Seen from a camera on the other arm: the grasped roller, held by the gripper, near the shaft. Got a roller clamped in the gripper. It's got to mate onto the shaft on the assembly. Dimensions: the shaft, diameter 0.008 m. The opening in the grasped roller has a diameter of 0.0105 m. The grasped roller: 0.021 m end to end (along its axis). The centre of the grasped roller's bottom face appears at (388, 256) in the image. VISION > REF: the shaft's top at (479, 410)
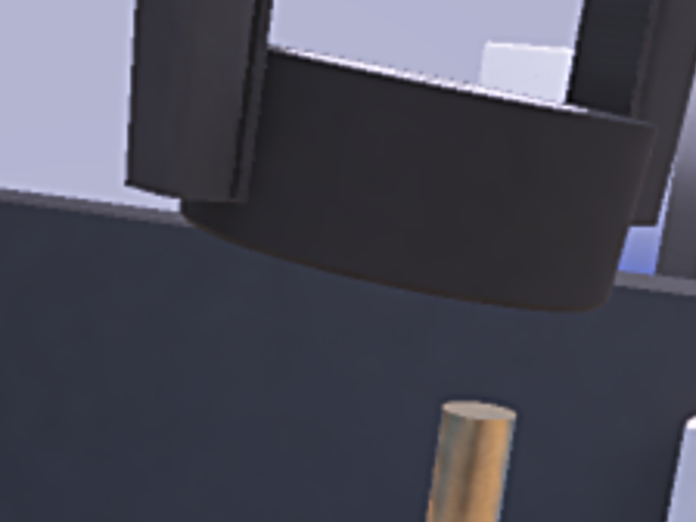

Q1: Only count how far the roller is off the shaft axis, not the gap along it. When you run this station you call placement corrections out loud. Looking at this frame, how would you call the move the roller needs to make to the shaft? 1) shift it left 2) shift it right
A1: 2
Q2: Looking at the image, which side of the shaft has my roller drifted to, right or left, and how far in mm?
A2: Left, 12.6 mm
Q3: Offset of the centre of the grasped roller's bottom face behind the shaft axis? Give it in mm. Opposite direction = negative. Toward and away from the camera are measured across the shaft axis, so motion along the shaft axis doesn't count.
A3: 16.5
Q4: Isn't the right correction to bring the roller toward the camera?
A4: Yes
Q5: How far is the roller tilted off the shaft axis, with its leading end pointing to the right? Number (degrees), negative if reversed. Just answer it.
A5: -6
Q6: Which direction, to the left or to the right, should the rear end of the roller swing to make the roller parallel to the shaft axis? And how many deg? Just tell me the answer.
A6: Left, 6°
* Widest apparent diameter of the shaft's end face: 73 px
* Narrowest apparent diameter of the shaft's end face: 16 px
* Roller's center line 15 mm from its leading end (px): (420, 129)
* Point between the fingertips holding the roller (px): (408, 207)
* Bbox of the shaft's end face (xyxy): [442, 401, 515, 420]
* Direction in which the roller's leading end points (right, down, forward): [-0.19, 0.93, 0.33]
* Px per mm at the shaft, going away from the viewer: 2.0
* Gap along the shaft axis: 13.6 mm
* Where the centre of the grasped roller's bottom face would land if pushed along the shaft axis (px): (374, 368)
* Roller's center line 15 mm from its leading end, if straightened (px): (405, 127)
